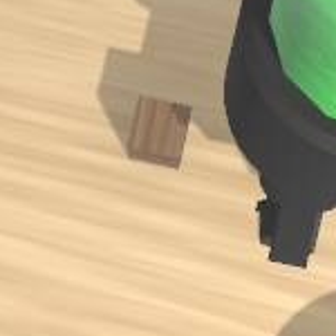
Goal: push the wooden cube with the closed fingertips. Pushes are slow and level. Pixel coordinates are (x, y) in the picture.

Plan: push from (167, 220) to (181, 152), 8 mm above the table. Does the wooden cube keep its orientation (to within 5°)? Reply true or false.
false

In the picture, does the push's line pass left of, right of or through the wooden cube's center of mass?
Right of it

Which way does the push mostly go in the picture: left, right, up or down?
up
